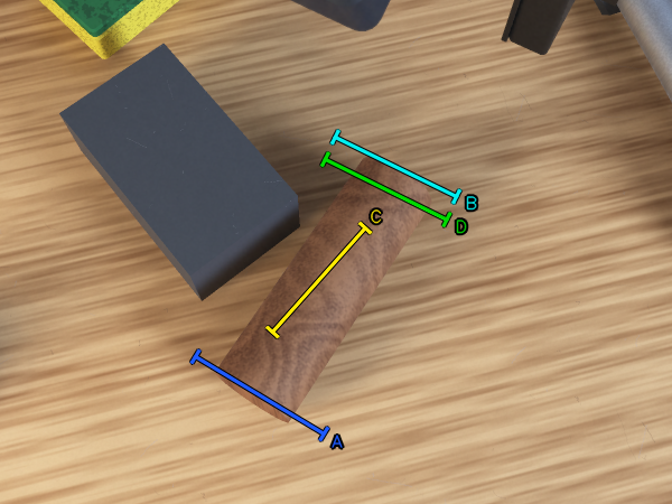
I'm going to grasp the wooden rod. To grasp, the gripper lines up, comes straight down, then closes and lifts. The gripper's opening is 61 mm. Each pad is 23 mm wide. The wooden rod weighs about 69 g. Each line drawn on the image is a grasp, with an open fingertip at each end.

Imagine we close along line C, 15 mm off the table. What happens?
A finger hits the wooden rod on the way in.
